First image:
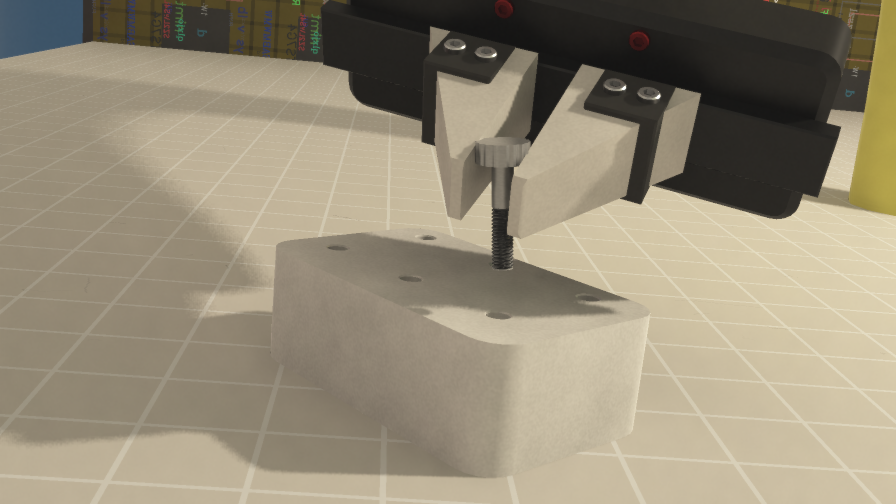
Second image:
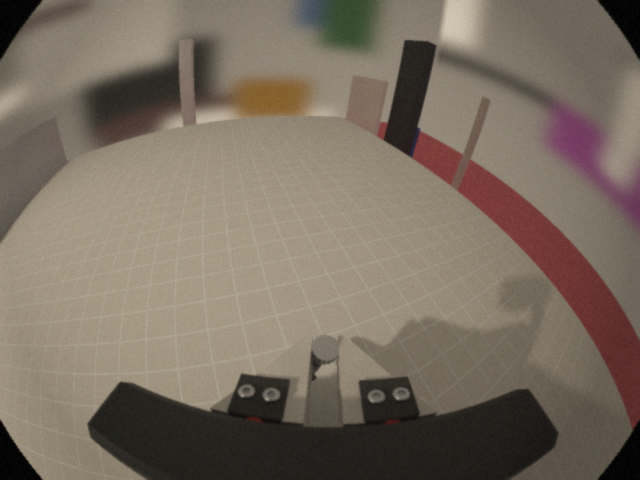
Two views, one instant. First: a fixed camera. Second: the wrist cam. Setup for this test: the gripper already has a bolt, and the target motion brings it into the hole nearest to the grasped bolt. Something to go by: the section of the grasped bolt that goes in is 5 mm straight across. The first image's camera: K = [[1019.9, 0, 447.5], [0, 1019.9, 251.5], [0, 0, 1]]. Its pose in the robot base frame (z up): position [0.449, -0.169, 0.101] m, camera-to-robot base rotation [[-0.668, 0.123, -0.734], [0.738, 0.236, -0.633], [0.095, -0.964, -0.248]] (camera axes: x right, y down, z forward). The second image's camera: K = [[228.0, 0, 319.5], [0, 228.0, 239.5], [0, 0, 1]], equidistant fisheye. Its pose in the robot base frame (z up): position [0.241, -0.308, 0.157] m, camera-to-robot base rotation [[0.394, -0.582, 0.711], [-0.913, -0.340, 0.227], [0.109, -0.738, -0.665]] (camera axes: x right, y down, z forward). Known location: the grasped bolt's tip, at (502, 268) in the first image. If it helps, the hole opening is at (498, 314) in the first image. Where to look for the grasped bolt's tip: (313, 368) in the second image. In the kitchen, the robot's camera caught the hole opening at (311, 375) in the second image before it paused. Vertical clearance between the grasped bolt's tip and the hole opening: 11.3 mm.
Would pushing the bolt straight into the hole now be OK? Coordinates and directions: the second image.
Not yet. Swing the bolt's rear end 6° left and 3° toward the bottom of the picture, pivoting on its lower end. Move the bolt 1 mm toward the bottom of the picture. Then slide it straight in.
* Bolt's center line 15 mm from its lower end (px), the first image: (502, 202)
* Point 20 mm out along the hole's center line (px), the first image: (507, 229)
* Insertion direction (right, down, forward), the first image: [-0.09, 0.96, 0.25]
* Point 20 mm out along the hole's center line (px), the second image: (315, 366)
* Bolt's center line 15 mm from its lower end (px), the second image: (319, 358)
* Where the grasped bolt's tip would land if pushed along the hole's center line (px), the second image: (311, 373)
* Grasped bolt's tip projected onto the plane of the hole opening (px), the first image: (497, 316)
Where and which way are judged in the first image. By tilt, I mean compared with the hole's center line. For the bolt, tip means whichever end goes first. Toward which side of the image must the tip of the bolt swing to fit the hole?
Left
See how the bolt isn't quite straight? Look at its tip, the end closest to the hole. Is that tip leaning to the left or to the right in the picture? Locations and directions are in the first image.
Right
